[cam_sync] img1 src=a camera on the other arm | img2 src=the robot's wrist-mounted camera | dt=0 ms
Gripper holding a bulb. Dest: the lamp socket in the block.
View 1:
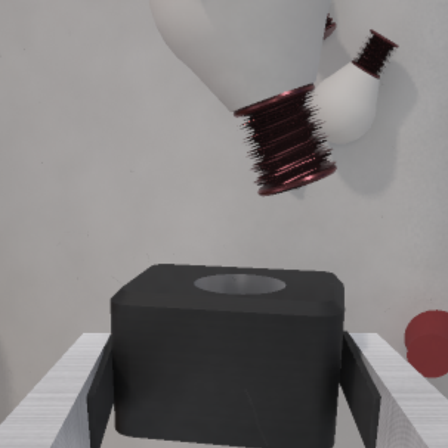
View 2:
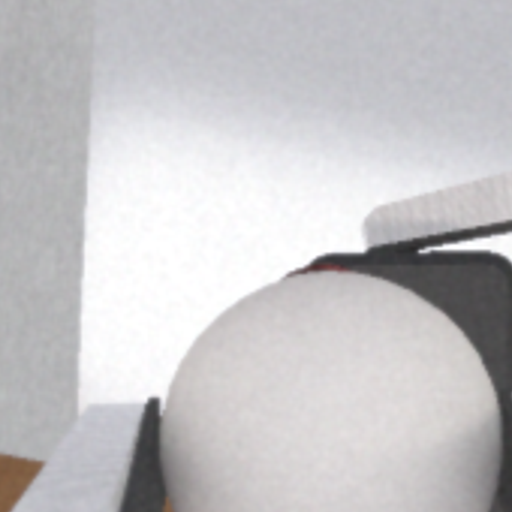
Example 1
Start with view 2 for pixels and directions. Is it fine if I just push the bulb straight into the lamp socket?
Not yet. Swing the bulb's rear end 3° left and 19° up in the image, pivoting on its leading end. Move the bulb 14 mm right and 9 mm down in the image. Then slide it straight in.
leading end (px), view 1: (297,183)
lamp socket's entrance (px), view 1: (239,283)
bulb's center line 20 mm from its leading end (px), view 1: (268,81)
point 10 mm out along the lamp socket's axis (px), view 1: (241,231)
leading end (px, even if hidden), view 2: (321,326)
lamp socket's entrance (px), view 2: (428,395)
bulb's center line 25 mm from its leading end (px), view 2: (327,398)
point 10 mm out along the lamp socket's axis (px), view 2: (431,397)
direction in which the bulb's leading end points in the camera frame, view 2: [-0.02, -0.40, 0.92]
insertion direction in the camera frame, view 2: [0.04, -0.07, 1.00]
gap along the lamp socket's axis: 18 mm
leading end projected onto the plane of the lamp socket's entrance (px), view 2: (326,328)
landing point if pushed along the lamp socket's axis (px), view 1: (293,271)
